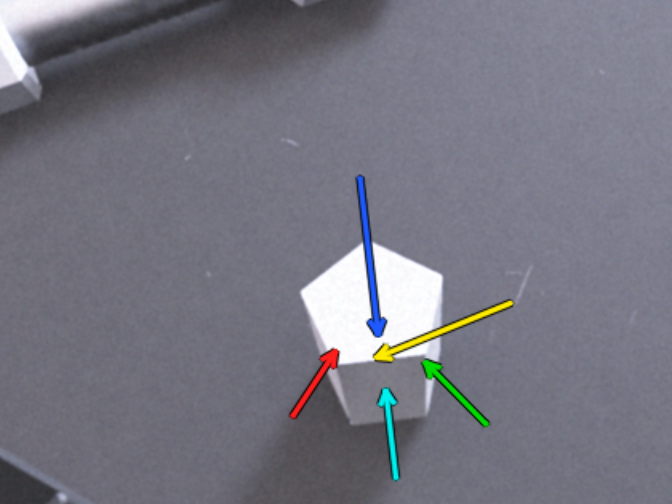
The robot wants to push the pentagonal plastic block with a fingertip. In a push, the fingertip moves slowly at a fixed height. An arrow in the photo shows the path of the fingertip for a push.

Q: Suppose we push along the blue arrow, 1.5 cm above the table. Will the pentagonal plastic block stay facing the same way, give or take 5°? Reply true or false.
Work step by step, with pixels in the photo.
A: The push goes from [360, 178] to [378, 333].
In the photo, it goes mostly down.
The center of mass is at [379, 342]. Projected to the push's height, it's at [381, 353].
The push's line passes through the center of mass.
Pushing down, through the center of mass, slides it with almost no turn.
Answer: true
